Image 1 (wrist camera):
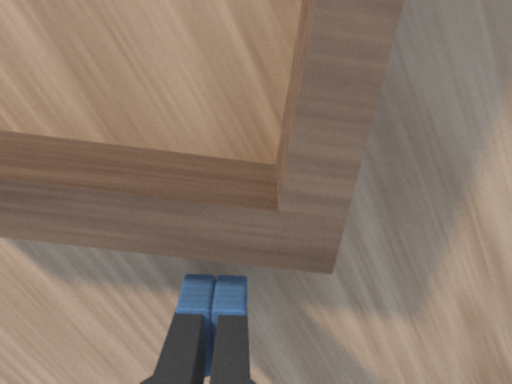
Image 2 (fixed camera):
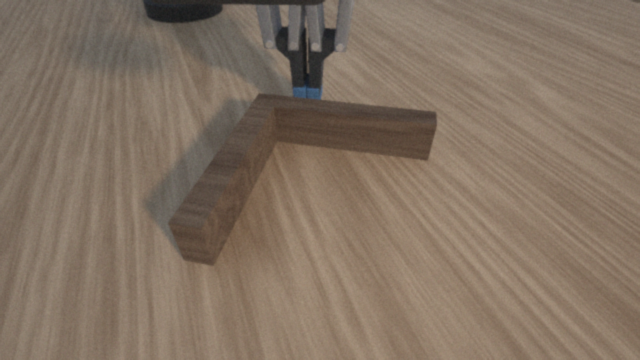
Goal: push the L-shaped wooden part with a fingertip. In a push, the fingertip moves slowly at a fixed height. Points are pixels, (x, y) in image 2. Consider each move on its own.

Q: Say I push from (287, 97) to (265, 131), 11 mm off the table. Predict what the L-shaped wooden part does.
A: It slides, and turns counterclockwise by about 20° (seen from above).

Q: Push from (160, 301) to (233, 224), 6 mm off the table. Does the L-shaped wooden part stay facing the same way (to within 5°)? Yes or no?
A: Yes

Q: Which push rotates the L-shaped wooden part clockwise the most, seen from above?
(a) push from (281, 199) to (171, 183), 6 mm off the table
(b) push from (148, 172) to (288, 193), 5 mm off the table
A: (a)

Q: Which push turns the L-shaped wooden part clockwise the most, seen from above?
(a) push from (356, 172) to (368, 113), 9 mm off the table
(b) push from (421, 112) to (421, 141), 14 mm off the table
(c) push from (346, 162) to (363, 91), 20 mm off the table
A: (b)
